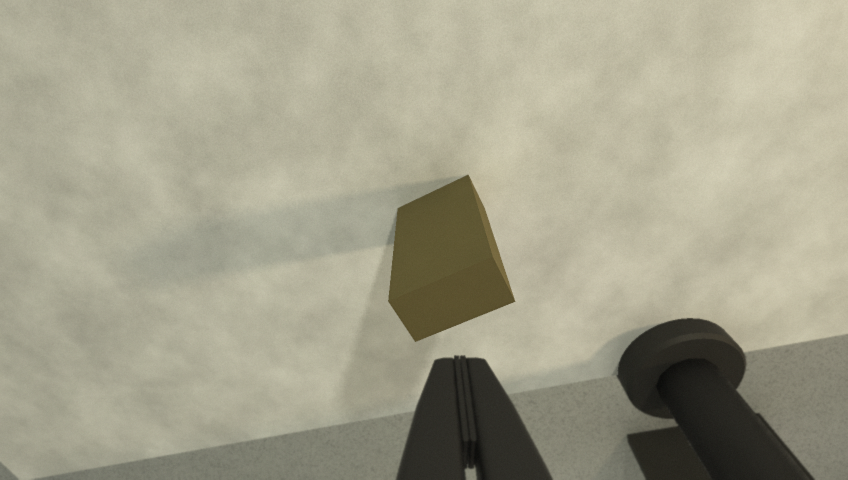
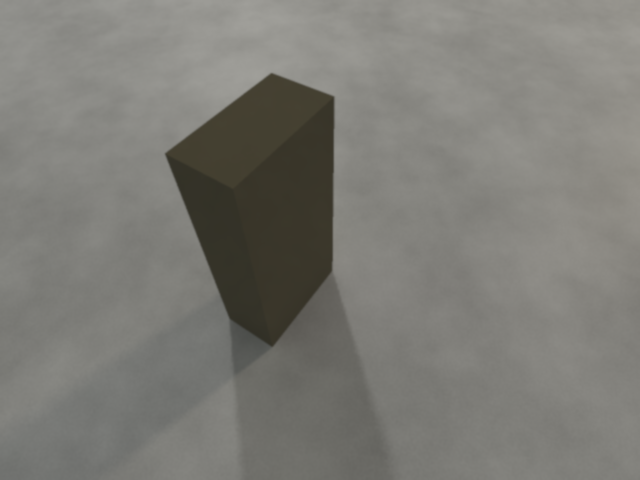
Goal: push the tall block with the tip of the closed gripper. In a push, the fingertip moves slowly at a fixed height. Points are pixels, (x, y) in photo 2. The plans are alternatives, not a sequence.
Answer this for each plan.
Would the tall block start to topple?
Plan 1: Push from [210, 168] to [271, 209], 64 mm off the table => Yes.
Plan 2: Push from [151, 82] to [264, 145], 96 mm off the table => Yes.
